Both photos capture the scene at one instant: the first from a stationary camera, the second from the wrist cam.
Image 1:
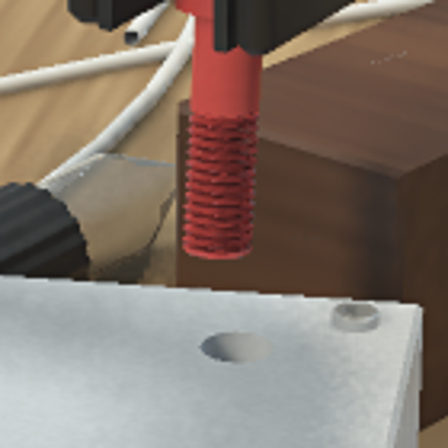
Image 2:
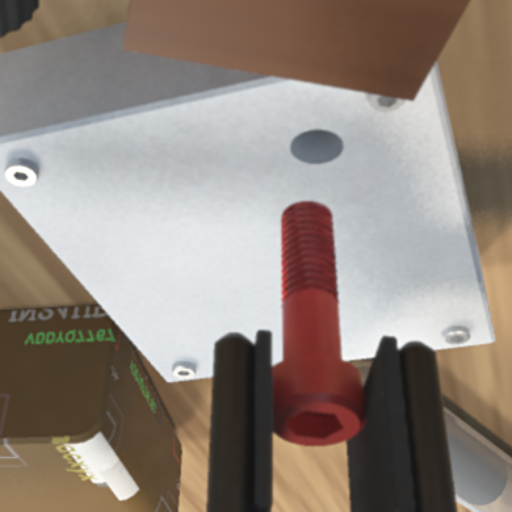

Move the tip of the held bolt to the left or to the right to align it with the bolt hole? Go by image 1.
right

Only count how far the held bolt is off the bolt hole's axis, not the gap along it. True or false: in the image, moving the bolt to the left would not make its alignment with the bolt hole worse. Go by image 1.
False

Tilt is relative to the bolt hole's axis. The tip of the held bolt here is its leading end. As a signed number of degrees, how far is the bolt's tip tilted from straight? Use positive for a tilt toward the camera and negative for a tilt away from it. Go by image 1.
+5°

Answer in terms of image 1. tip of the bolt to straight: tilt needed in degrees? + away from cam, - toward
+5°

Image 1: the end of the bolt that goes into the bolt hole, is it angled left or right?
left

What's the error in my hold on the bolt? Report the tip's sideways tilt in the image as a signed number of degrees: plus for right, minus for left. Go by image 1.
-2°

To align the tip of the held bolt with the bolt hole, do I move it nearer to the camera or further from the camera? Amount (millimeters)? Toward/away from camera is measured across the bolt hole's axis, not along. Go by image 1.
further, 0.5 mm
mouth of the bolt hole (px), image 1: x=237, y=347
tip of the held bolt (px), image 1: x=217, y=249
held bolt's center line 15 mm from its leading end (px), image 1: x=226, y=77
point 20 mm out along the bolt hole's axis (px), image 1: x=239, y=129
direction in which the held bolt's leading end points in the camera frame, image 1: [-0.04, 0.95, 0.32]
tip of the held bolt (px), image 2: x=306, y=217
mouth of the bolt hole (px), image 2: x=316, y=147
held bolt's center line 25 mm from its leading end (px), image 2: x=314, y=421
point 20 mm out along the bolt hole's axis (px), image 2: x=323, y=294
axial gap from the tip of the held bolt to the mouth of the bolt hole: 9.3 mm
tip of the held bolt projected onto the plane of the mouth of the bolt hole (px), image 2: x=304, y=153
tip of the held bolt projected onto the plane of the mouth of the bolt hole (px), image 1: x=216, y=349

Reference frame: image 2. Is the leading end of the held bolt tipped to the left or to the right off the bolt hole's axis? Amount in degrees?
0 degrees
